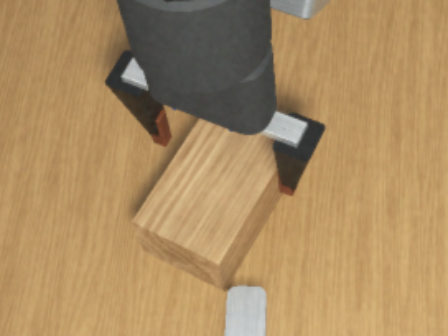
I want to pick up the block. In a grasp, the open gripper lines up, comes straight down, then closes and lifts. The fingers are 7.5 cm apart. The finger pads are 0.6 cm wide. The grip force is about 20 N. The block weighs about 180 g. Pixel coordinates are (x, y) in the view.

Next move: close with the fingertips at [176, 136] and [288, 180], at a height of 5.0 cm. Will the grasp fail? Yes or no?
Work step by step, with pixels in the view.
Way in: clear.
Between the pads: nothing. They close 0.5 cm short of it.
Answer: Yes
